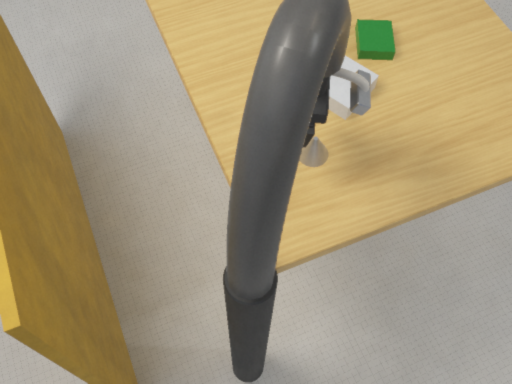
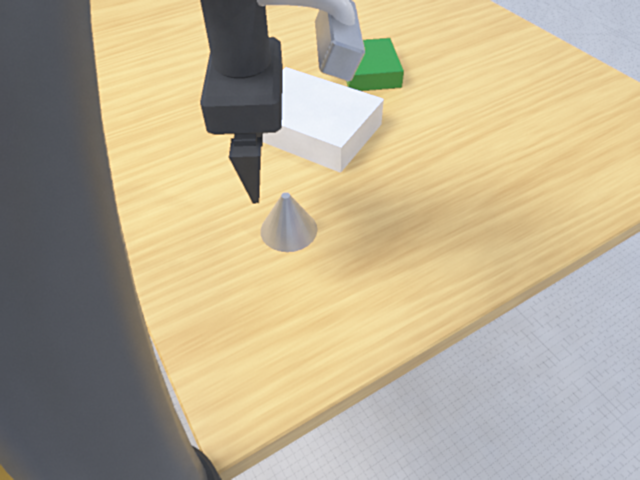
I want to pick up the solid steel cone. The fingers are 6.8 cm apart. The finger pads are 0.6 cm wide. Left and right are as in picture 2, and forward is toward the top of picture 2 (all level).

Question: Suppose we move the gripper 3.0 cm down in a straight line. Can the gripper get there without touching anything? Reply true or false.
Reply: true
